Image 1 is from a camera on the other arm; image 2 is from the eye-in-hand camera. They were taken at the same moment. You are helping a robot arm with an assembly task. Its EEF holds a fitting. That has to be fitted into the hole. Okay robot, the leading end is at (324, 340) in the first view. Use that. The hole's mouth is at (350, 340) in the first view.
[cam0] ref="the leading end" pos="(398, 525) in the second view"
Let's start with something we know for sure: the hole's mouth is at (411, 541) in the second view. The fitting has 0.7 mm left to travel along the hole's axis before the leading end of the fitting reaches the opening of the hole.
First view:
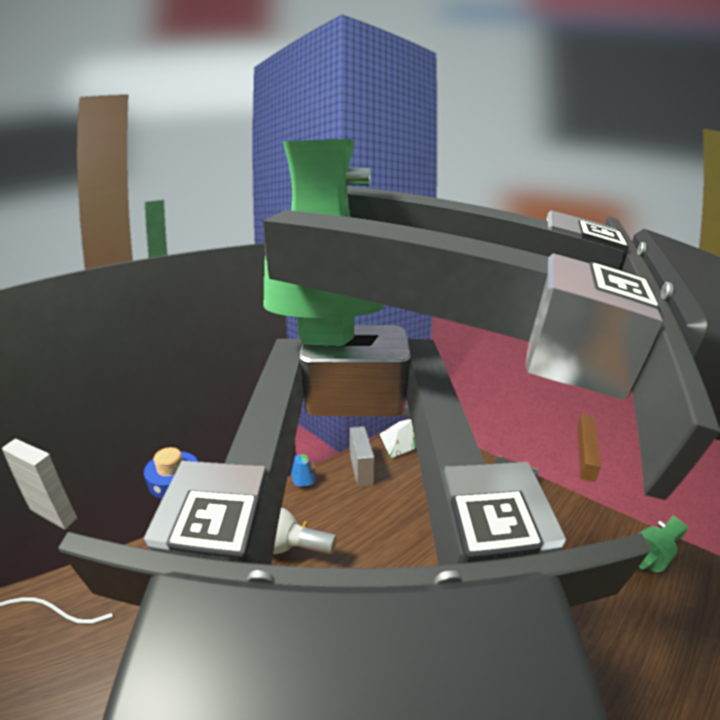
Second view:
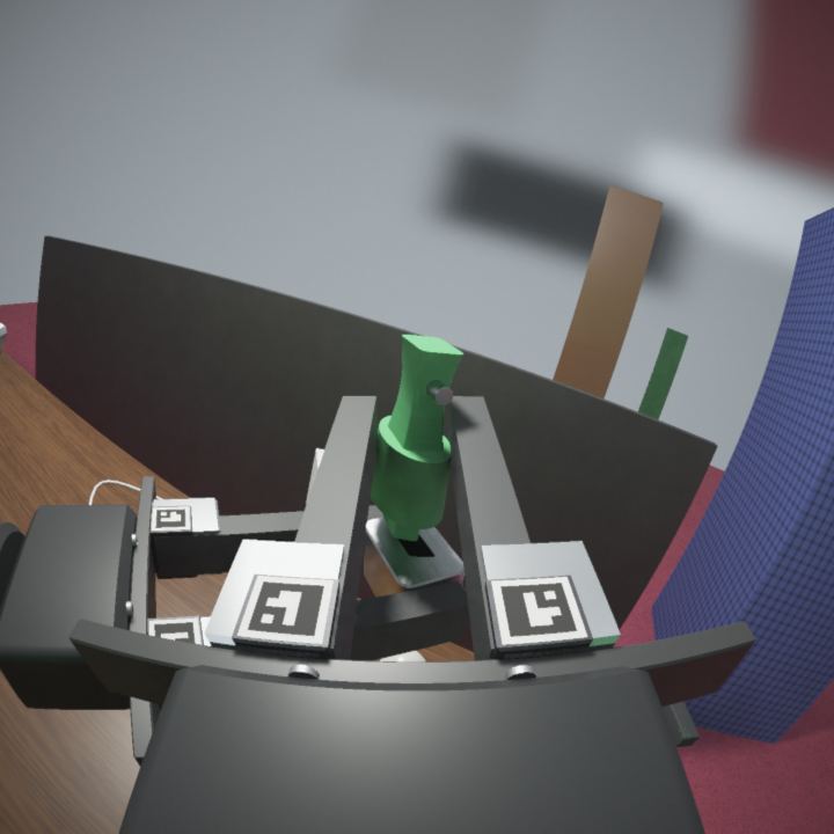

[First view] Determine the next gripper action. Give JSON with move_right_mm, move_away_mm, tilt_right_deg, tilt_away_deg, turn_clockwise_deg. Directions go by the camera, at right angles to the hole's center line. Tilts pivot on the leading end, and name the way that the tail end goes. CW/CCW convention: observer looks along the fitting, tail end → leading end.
{"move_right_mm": 10.1, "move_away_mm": 0.9, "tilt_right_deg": 0, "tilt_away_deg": -6, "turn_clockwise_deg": -6}

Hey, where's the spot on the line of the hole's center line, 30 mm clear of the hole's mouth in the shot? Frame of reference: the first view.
(349, 268)

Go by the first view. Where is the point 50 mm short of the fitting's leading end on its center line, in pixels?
(320, 210)

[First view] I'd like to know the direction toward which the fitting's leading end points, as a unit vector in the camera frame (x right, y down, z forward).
[0.00, 0.89, 0.46]

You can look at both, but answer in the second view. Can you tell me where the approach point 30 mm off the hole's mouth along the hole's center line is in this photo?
(417, 476)

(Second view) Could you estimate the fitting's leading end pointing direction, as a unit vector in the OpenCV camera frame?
[-0.17, 0.92, 0.36]

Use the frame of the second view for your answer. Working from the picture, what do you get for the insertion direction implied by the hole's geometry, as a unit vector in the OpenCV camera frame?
[-0.07, 0.91, 0.41]

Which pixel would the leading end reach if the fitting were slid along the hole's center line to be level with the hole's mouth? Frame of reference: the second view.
(398, 527)

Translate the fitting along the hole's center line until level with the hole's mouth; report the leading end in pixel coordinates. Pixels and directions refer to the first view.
(324, 342)

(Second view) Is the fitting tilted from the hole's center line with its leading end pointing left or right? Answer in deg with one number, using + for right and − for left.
-5.3

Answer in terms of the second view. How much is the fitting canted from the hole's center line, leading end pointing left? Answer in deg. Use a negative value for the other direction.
5.3
